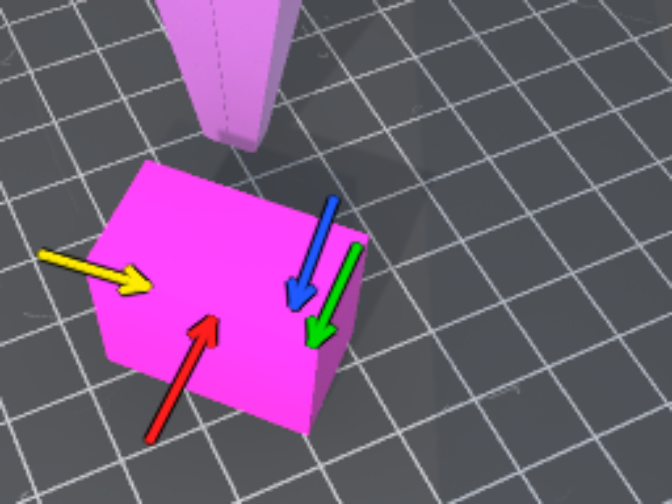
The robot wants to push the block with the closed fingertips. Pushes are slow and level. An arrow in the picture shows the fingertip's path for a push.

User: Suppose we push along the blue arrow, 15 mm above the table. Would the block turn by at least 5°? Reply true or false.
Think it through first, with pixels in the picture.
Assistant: The push goes from [333, 199] to [294, 305].
In the picture, it goes mostly down.
The center of mass is at [229, 301]. Projected to the push's height, it's at [229, 312].
The push's line passes right of the center of mass.
Pushing down, right of the center of mass, turns it clockwise.
Answer: true
